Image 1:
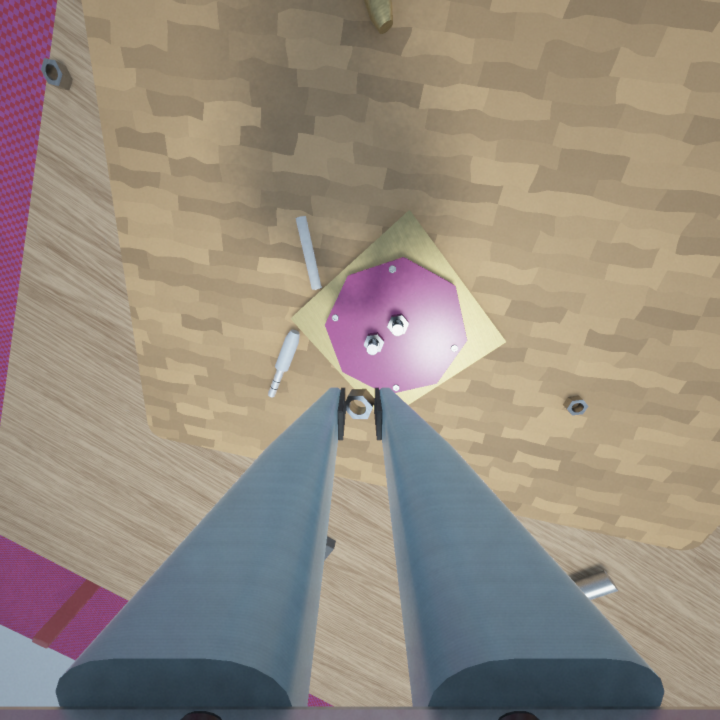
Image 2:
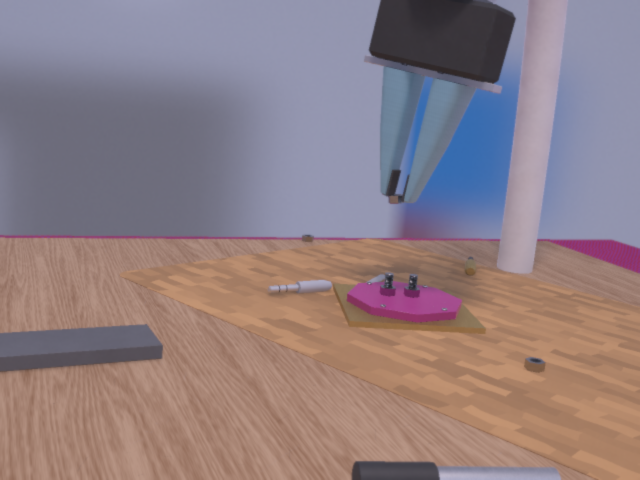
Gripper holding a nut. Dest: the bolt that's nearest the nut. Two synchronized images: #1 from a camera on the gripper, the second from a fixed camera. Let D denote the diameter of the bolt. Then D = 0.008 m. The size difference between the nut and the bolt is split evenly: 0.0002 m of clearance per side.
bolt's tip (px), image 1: (372, 349)
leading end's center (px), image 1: (361, 399)
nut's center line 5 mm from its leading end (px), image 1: (358, 405)
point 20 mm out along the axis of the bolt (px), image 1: (369, 360)
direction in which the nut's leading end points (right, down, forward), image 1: [0.28, -0.42, 0.86]
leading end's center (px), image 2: (396, 202)
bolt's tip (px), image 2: (389, 273)
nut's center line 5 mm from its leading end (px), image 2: (396, 197)
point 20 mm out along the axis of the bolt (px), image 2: (391, 251)
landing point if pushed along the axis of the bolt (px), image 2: (388, 274)
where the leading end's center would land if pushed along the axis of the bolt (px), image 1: (373, 353)
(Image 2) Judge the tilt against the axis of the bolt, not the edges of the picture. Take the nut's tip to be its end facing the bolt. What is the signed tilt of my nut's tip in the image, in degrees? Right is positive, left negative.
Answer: 10°
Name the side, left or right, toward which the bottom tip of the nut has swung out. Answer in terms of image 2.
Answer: right
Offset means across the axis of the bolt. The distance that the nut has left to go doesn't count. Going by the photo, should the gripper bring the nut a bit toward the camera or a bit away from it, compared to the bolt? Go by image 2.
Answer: A bit away from the camera, 3.0 mm.
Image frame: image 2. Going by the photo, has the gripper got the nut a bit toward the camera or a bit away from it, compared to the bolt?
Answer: A bit toward the camera, 3.0 mm.
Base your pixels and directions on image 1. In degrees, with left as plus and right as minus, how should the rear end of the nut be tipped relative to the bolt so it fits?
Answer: -8°
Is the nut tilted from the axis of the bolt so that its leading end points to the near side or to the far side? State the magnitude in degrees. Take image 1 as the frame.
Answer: near side, 6°
